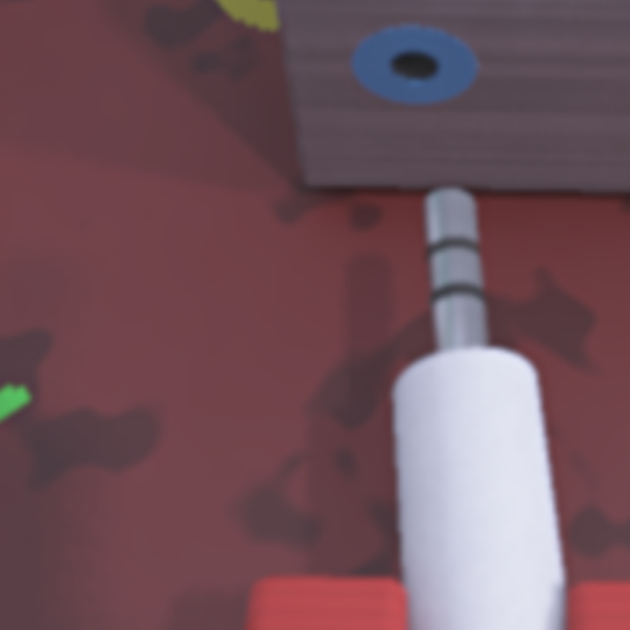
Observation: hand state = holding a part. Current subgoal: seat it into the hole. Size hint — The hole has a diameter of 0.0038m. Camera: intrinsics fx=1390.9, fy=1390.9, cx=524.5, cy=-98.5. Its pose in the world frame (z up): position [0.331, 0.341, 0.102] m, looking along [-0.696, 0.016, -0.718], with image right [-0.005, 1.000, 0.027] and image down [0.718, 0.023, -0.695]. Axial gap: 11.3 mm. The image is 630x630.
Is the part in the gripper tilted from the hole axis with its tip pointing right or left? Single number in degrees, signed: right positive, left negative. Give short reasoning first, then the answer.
Tip at (447, 199)
20 mm back along its center line: (474, 483)
If it were straight, that would be at (432, 496)
The difference has a component of 40.4 px right
At about 17.25 px/mm, that's 40.4 / 17.25 = 2.3 mm
Its rear end leans asin(2.3 / 20) = 7° that way, so its tip points left
Final answer: -7
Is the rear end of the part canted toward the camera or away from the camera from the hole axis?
toward
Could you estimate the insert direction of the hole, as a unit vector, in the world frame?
[-1.00, 0.00, 0.00]
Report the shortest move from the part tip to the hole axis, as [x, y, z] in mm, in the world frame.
[0.0, -2.9, 0.0]
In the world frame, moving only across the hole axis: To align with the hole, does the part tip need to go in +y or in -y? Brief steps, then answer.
Move right ≈ -2.9 mm, along [0.00, 1.00, -0.06]
Move away from the camera ≈ 0.1 mm, along [0.00, -0.06, -1.00]
y: -2.9 × 1.0 + 0.1 × -0.06 = -2.9 mm
Final answer: -y
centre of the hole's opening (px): (414, 65)
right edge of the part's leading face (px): (465, 198)
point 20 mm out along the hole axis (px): (395, 316)
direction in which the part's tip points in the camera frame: [-0.12, -0.66, 0.74]
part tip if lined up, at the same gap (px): (404, 198)
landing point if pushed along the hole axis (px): (454, 66)
